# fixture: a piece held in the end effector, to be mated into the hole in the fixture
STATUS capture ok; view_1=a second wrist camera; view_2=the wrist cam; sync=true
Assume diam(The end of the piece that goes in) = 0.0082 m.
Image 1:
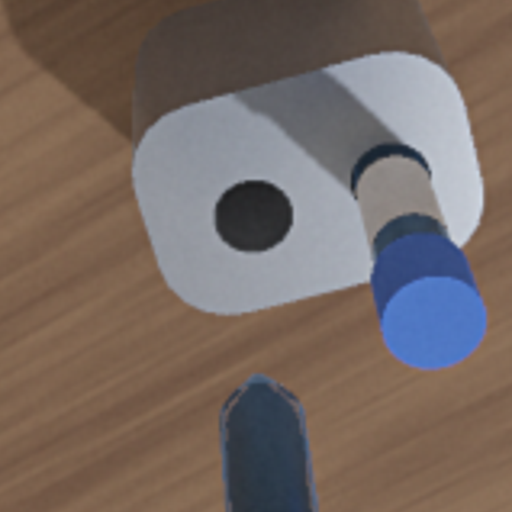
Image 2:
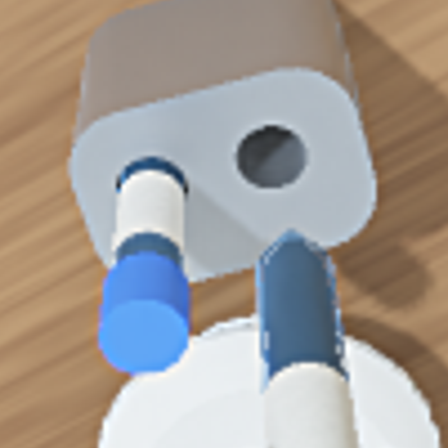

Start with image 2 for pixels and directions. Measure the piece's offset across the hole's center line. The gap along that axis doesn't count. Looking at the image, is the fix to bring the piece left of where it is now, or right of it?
The fix is to bring it left.

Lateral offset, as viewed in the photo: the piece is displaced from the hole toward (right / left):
Right

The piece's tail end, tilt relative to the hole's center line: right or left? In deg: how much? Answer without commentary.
0 degrees

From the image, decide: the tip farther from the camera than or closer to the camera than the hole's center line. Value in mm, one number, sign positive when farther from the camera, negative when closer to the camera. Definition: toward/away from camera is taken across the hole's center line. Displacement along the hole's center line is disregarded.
-5

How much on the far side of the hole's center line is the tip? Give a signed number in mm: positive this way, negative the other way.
-5

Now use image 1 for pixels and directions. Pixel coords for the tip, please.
(258, 381)

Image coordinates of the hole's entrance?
(253, 216)

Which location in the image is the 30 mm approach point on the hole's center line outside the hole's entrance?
(268, 344)

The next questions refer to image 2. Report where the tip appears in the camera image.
(290, 237)

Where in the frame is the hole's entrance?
(271, 157)

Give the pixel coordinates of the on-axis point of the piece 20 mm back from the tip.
(301, 340)

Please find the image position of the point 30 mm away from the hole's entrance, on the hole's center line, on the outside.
(282, 283)

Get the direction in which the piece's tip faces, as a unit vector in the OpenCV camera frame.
[0.00, -0.45, 0.90]

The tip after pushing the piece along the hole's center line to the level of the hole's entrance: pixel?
(279, 122)

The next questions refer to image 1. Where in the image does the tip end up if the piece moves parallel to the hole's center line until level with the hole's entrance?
(244, 256)
